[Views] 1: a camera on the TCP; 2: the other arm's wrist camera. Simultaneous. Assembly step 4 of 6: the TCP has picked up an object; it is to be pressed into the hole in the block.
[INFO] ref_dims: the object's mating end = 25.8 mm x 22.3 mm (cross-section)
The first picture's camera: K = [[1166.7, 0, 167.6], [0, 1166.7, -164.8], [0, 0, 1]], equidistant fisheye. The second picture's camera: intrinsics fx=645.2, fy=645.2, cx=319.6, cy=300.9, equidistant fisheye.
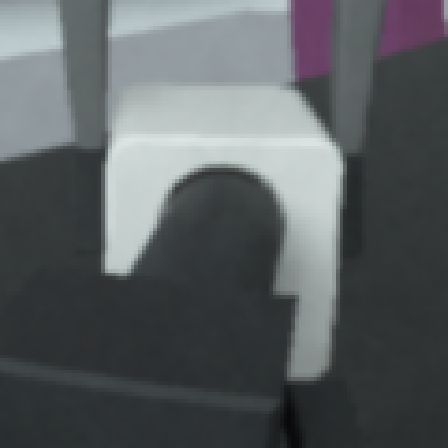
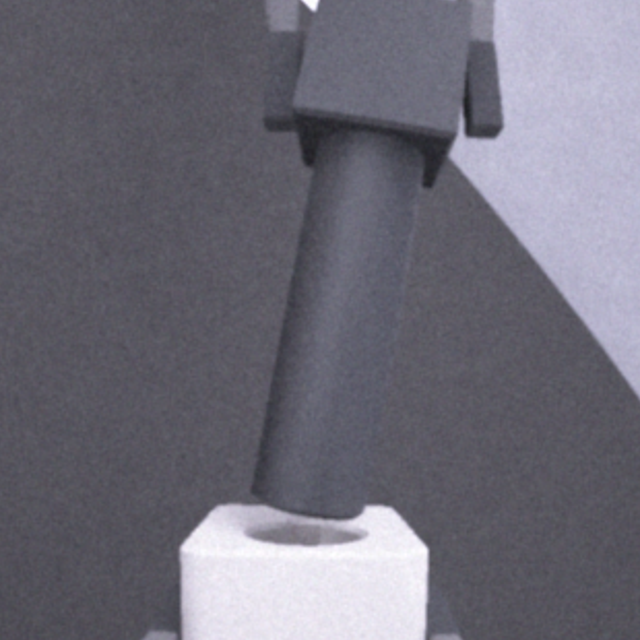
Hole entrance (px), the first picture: (222, 225)
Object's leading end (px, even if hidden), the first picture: (223, 230)
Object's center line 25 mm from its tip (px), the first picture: (206, 273)
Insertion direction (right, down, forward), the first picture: [-0.02, 0.02, 1.00]
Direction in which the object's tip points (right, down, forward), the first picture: [0.16, 0.05, 0.99]
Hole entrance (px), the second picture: (306, 533)
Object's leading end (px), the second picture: (306, 507)
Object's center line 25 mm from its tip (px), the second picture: (330, 381)
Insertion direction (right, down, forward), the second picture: [-0.01, 0.99, -0.16]
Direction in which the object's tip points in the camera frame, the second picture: [-0.18, 0.97, -0.14]
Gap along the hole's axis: 5.2 mm
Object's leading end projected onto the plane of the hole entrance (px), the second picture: (306, 533)
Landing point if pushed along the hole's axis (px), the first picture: (222, 222)

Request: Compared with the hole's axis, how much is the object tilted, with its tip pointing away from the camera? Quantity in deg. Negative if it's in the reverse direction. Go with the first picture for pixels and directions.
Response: +3

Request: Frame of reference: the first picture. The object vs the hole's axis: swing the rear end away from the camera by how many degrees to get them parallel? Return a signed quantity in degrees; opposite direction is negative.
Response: +3

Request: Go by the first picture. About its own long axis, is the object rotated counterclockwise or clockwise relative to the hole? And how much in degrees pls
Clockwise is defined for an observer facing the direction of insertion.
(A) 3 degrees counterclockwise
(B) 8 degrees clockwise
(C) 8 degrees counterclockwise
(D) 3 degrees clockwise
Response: D

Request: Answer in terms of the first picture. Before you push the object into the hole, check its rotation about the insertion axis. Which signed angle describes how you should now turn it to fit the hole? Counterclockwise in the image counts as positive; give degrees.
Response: +3°

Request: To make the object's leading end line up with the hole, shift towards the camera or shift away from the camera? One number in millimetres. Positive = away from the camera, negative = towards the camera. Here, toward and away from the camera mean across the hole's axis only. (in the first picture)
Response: +0.6

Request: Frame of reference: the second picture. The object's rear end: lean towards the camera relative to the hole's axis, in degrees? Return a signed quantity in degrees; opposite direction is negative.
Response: +1

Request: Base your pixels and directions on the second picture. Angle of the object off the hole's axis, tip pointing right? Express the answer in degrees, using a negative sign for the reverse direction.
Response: -10

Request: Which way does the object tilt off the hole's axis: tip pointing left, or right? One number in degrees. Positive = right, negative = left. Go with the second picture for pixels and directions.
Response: -10
